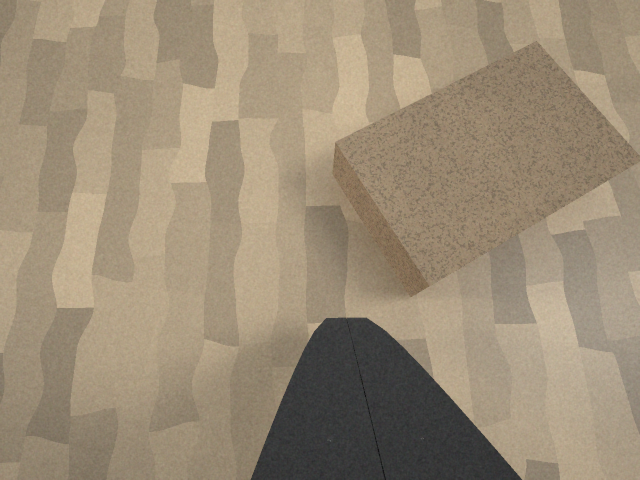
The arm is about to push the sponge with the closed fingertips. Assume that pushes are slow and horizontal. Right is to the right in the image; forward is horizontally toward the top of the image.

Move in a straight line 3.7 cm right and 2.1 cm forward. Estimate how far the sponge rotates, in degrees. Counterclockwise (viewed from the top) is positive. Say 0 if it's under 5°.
11
